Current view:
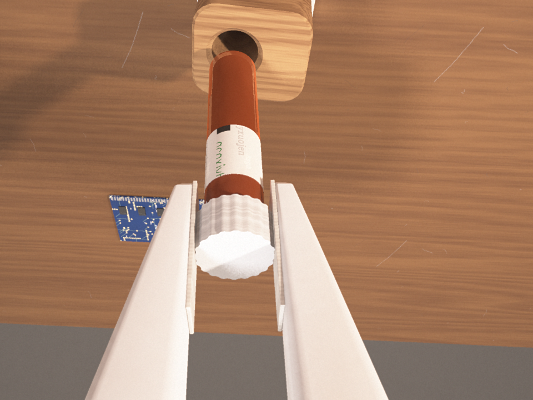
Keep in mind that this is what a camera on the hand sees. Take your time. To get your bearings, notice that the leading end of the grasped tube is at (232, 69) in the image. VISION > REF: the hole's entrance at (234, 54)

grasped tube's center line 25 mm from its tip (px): (233, 109)
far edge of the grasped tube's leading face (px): (230, 86)
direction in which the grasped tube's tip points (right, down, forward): [-0.05, -0.73, 0.68]
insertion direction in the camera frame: [0.03, -0.73, 0.68]
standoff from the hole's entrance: 9 mm
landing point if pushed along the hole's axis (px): (234, 56)
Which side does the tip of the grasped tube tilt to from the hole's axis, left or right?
left
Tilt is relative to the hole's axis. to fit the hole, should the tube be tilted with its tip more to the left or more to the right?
right
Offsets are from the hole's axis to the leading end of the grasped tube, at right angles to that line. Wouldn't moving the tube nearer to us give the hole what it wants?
Yes
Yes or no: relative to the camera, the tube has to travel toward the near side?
Yes
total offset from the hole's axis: 1 mm
